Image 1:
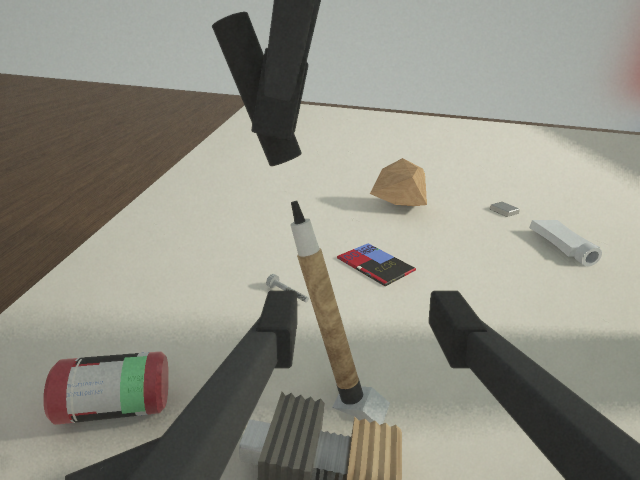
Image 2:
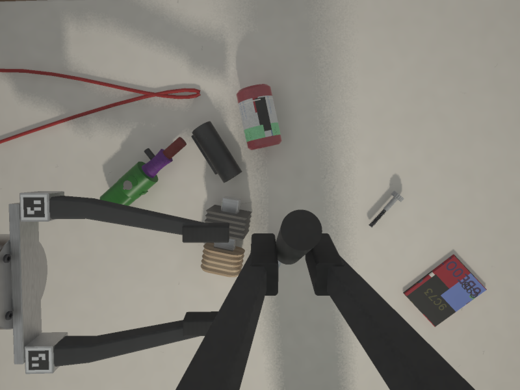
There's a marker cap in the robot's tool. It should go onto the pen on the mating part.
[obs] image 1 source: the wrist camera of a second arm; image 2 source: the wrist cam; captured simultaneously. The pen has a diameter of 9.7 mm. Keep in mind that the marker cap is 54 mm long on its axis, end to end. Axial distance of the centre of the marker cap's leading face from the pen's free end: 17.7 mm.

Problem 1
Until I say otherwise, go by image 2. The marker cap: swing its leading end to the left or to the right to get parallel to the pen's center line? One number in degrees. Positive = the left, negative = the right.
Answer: 0
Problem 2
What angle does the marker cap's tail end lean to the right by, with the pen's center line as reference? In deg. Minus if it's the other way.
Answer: 0
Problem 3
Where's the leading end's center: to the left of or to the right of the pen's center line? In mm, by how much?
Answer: Left, 0.4 mm
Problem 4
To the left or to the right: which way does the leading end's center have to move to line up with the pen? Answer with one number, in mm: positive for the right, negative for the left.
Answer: 0.4
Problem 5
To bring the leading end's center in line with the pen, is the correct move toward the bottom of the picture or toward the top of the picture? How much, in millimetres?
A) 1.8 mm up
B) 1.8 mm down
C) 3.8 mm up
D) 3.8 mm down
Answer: A
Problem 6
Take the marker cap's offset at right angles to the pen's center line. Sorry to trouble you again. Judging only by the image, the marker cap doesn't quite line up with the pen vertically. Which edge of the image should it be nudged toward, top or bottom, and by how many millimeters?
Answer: Top, 1.8 mm
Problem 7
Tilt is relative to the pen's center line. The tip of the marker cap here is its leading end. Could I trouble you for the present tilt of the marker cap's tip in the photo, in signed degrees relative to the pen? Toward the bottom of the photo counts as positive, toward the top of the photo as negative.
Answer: +5°
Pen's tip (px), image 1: (294, 201)
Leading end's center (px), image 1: (286, 160)
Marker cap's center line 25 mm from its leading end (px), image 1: (261, 99)
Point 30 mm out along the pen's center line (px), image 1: (272, 130)
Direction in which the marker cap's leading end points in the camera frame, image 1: [0.35, 0.89, 0.31]
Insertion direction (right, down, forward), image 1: [0.26, 0.92, 0.31]
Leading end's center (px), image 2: (288, 250)
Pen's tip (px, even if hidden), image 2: (285, 247)
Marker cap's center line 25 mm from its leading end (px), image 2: (293, 242)
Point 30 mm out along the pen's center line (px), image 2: (291, 245)
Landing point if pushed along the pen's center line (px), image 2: (285, 251)
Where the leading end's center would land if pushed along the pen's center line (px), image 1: (298, 201)
